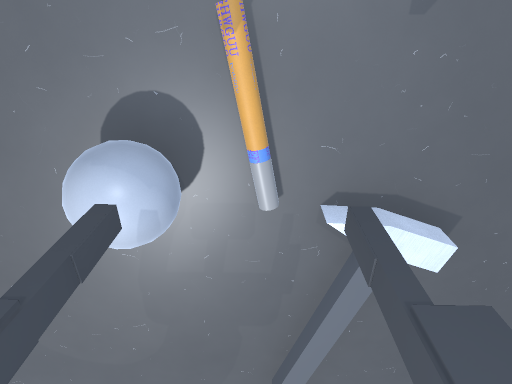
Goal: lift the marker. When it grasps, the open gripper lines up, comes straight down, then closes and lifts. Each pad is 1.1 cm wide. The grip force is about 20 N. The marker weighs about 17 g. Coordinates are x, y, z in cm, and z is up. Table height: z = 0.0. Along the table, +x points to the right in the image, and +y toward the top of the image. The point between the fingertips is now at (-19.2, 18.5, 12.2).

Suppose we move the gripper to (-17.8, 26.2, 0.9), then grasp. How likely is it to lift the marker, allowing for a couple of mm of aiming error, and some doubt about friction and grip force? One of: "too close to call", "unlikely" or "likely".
too close to call
